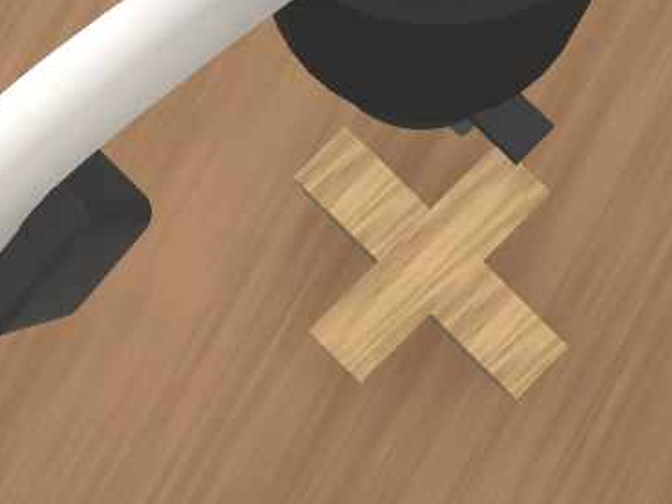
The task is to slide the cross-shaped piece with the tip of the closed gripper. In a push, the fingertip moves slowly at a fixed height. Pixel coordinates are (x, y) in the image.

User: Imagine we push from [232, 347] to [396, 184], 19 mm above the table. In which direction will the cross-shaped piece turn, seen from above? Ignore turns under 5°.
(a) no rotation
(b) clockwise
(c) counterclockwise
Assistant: b
